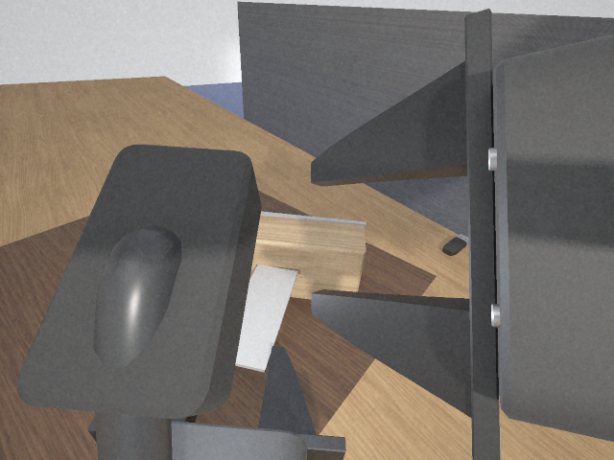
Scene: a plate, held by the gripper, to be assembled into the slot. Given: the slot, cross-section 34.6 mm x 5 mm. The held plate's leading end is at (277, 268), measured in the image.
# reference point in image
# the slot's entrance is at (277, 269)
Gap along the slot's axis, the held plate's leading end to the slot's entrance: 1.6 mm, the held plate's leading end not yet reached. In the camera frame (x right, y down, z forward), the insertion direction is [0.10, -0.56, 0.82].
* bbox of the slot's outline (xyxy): [256, 265, 299, 274]
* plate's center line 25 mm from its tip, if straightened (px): (271, 291)
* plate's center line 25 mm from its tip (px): (268, 291)
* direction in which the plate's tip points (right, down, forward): [0.19, -0.54, 0.82]
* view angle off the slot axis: 43 degrees

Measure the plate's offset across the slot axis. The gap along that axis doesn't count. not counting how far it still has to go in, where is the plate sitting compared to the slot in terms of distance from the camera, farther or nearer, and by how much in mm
nearer, 2 mm

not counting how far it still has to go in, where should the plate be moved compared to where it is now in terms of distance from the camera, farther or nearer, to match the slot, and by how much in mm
farther, 2 mm

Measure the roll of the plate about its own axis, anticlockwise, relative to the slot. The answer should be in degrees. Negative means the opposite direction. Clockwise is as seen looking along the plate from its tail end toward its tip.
-1
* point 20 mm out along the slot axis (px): (273, 287)
